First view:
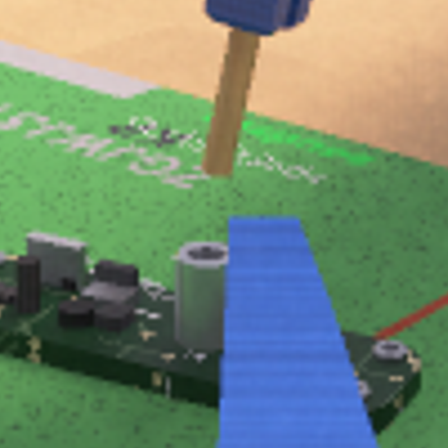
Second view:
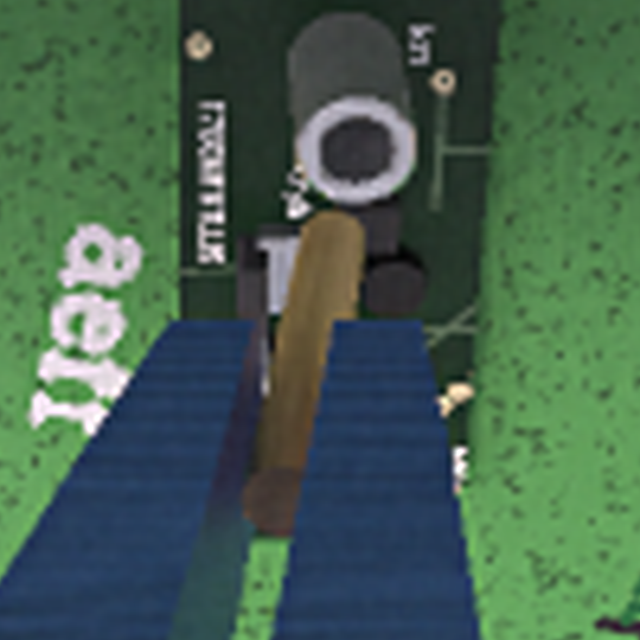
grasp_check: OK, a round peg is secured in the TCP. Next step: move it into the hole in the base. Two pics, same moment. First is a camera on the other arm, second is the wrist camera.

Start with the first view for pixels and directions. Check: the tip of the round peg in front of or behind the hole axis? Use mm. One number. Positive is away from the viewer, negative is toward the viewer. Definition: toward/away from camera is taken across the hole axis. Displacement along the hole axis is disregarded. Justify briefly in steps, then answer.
The first view: tip at (215, 172), hole at (206, 252)
The second view: tip at (332, 241), hole at (357, 154)
Let g be the gap along the axis, d the offset away from the first view's camera, and s the offset to the right in the first view
s ≈ 1.3 mm
In the first view it looks 12.1 mm out along the axis: 0.92 g + 0.39 d = 12.1
In the second view it looks -2.6 mm across the axis (right is positive): -0.95 d - 0.31 s = -2.6
Solving: g = 12.2 mm, d = 2.3 mm
Final answer: 2.3

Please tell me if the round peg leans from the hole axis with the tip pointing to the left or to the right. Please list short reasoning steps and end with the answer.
Tip at (215, 172)
20 mm back along its center line: (243, 45)
If it were straight, that would be at (217, 45)
The difference has a component of 25.2 px to the right
At about 6.75 px/mm, that's 25.2 / 6.75 = 3.7 mm
Its tail end leans asin(3.7 / 20) = 11° that way, so its tip points to the left
Final answer: left

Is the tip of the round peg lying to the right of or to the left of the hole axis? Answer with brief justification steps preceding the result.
Tip at (215, 172), hole at (206, 252)
Gap along the axis ≈ 12.2 mm
Pushed straight in, it lands at (214, 246)
Its miss has a component of 8.2 px to the right
Scale that way ≈ 6.48 px/mm
Offset = 8.2 / 6.48 = 1.3 mm
Final answer: right

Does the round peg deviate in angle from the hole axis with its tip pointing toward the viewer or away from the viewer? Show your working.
If it were straight, the round peg would be seen about 70° from end-on
It's seen about 74° from end-on
Its tail end leans 74 - 70 = 4° away from the viewer, so its tip points toward the viewer
Final answer: toward
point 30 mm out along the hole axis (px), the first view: (209, 64)
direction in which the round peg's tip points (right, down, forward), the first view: [-0.21, 0.92, 0.32]
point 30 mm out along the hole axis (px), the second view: (391, 391)
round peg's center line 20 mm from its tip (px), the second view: (306, 375)
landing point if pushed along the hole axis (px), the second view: (322, 153)
